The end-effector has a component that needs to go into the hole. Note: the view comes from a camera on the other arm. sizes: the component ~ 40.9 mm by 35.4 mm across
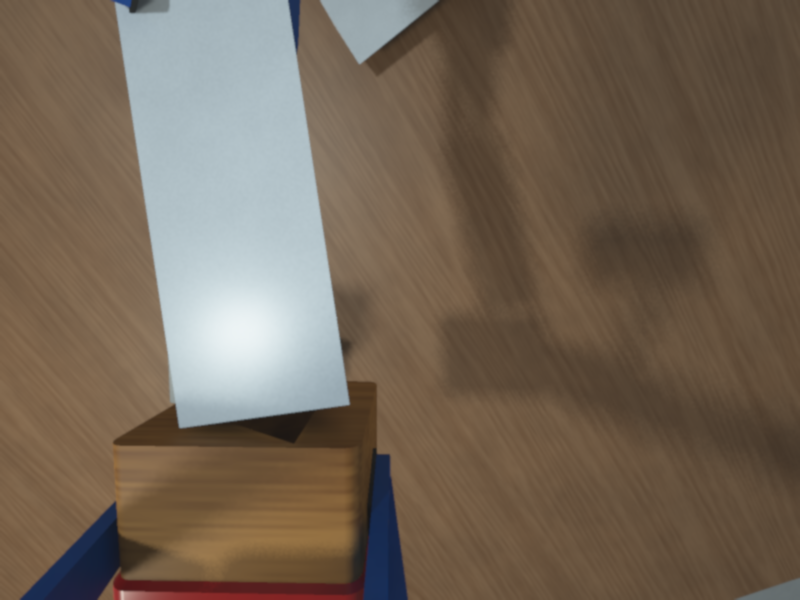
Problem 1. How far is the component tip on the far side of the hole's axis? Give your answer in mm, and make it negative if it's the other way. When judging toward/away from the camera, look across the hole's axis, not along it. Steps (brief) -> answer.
Tip at [281, 402], hole at [271, 406]
Gap along the axis ≈ 3.3 mm
Pushed straight in, it lands at [282, 414]
Its miss has a component of 9.7 px closer to the camera
Scale that way ≈ 1.3 px/mm
Offset = 9.7 / 1.3 = 7.5 mm
Final answer: -7.5
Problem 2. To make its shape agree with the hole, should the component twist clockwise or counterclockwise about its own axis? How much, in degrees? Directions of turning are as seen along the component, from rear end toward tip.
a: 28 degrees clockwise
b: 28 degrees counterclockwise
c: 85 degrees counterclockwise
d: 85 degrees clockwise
a
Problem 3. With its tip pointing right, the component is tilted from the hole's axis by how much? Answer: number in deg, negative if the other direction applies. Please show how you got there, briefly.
Tip at [281, 402]
50 mm back along its center line: [253, 214]
If it were straight, that would be at [277, 209]
The difference has a component of 24.8 px left
At about 4.12 px/mm, that's 24.8 / 4.12 = 6.0 mm
Its rear end leans asin(6.0 / 50) = 7° that way, so its tip points right
Final answer: +7
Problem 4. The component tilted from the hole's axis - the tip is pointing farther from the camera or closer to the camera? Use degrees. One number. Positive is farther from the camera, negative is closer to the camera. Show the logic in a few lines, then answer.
If it were straight, the component would be seen about 71° from end-on
It's seen about 78° from end-on
Its rear end leans 78 - 71 = 7° farther from the camera, so its tip points closer to the camera
Final answer: -7
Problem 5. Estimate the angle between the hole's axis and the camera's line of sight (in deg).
71
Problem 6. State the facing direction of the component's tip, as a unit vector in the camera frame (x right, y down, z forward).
[0.15, 0.99, 0.00]
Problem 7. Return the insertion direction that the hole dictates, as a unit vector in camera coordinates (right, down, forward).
[0.00, 1.00, 0.08]
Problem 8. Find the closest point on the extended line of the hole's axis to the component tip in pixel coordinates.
[271, 394]
